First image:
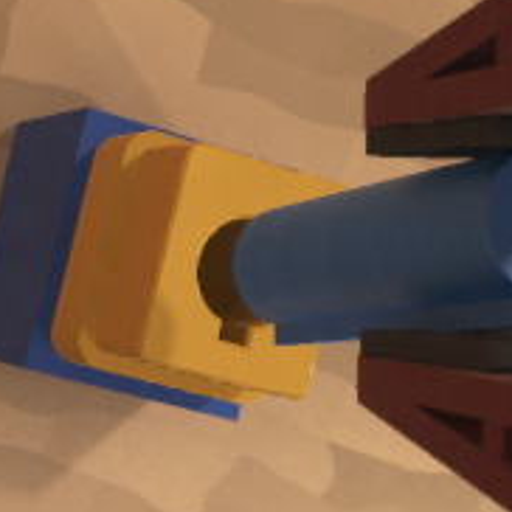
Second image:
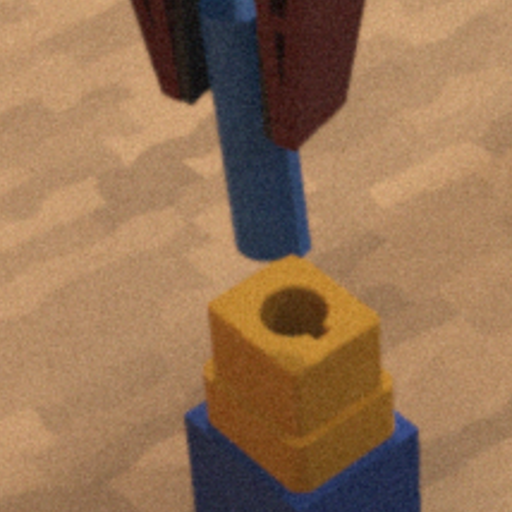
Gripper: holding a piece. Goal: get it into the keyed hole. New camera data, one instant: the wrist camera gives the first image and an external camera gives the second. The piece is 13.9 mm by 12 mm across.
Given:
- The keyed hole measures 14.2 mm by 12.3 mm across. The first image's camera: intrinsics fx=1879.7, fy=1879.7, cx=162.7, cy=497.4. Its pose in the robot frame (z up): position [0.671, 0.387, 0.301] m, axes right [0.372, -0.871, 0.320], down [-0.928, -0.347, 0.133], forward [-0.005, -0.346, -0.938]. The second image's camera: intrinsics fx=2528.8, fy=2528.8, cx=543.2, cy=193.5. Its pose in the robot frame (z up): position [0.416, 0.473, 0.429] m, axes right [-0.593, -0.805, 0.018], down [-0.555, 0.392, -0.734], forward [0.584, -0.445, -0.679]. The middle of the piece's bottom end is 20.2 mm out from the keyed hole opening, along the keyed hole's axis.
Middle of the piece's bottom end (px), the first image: (286, 266)
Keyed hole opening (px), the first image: (249, 273)
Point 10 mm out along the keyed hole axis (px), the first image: (283, 275)
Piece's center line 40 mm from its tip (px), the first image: (485, 232)
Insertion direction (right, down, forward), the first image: [-0.32, -0.13, 0.94]
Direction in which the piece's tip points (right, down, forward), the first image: [-0.35, -0.04, 0.94]
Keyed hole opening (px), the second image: (293, 310)
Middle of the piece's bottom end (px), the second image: (269, 240)
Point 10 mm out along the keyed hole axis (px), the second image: (290, 270)
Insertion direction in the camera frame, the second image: [-0.02, 0.73, 0.68]
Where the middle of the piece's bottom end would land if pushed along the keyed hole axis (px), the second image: (275, 321)
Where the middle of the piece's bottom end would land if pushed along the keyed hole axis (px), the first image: (216, 263)
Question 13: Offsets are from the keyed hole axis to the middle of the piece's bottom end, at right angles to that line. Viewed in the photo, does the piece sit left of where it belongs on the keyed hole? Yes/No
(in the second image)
Yes
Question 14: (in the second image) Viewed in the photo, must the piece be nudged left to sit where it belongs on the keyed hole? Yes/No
No
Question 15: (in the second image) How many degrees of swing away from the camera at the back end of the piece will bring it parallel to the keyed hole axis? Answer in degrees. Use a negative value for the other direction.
-4
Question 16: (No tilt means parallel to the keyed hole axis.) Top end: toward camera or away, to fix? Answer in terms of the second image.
toward
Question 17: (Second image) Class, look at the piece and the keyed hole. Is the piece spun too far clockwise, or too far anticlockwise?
anticlockwise
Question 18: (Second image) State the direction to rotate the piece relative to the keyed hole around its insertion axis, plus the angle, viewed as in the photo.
clockwise, 14°
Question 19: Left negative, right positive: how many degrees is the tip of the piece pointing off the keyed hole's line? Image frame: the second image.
3°
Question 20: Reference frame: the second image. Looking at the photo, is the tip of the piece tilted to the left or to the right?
To the right.
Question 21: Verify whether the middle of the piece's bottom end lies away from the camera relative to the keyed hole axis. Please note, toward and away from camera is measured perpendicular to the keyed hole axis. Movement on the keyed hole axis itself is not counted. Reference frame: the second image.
No
